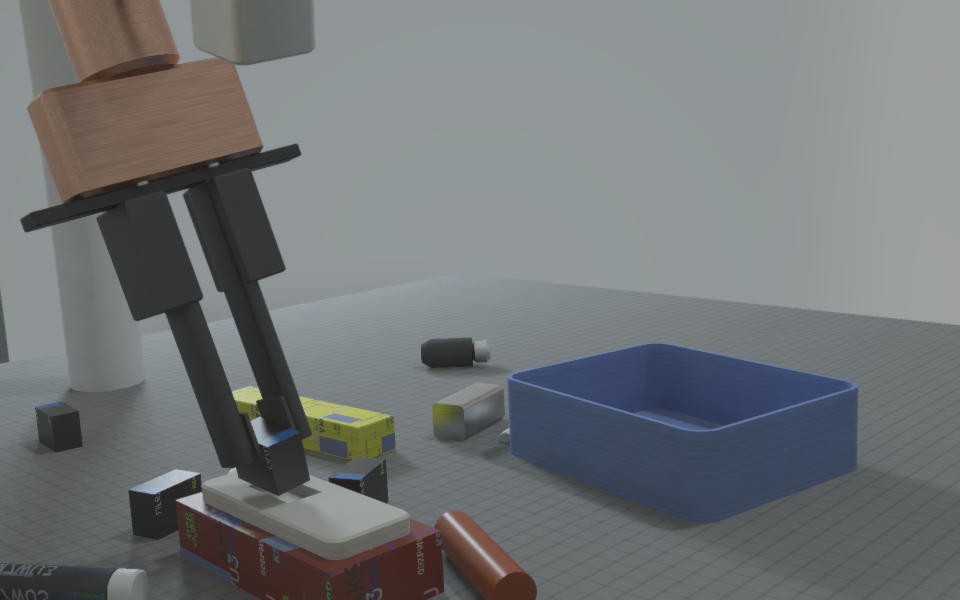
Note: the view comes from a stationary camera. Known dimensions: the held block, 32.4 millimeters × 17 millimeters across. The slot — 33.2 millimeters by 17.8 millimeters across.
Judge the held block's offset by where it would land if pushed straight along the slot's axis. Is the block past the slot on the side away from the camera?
No

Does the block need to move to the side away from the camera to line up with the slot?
Yes

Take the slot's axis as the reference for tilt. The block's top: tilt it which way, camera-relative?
Away from the camera.

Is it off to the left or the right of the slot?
left

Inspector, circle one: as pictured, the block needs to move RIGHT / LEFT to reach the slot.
Right

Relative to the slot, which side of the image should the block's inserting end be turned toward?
Left

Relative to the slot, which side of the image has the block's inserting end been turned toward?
Right
